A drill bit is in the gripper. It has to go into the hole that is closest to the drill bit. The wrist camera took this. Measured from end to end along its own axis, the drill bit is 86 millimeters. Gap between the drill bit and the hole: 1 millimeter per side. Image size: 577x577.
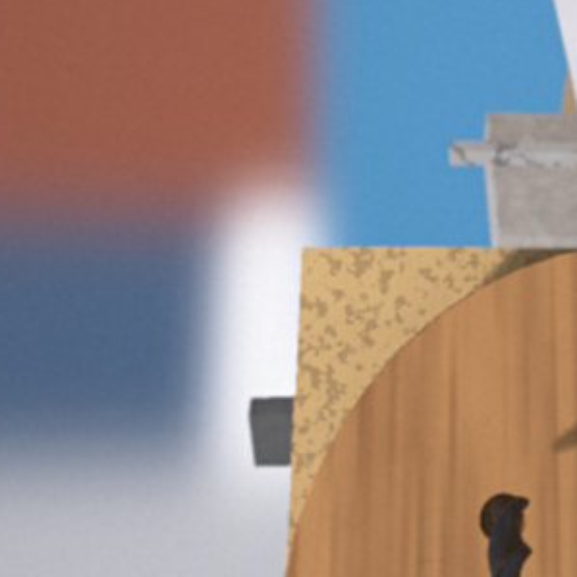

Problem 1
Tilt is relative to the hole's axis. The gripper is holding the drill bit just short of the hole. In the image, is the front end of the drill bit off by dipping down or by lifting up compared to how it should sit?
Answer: up

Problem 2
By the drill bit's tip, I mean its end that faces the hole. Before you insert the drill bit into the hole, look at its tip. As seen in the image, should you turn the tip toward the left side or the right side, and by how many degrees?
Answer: The left side, 8 degrees

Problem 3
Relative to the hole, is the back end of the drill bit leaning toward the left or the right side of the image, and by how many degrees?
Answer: Toward the left side, 8 degrees

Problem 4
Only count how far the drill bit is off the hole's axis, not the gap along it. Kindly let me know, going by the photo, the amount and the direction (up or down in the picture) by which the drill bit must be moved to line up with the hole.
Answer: Down, 4 mm

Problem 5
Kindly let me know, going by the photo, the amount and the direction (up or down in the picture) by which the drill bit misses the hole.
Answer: Up, 4 mm
